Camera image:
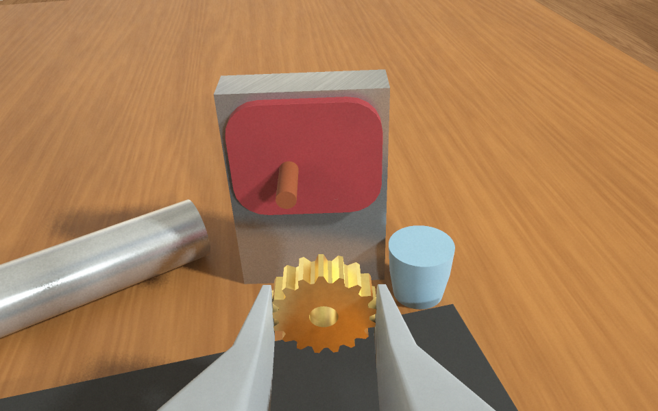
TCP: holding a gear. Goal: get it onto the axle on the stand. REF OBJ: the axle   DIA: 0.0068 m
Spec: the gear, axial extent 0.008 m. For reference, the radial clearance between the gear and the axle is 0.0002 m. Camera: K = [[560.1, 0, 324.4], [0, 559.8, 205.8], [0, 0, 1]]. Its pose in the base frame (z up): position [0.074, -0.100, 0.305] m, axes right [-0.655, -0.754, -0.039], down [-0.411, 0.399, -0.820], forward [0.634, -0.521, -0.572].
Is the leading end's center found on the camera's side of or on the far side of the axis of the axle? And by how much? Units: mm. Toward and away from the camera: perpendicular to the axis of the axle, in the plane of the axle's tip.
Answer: Camera's side, 1.6 mm
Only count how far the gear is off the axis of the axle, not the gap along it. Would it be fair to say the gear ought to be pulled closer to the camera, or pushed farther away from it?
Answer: pushed
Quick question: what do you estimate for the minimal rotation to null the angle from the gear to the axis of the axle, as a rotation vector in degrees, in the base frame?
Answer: [0, 0, 0]
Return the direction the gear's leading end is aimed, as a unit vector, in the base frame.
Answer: [0.76, -0.65, 0.00]
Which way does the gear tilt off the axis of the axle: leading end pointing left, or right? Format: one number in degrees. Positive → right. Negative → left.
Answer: 0.0
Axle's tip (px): (286, 200)
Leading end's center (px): (323, 293)
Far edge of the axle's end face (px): (285, 208)
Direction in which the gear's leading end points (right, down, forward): [0.00, -0.57, 0.82]
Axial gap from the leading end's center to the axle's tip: 44.3 mm
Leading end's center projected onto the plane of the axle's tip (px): (323, 197)
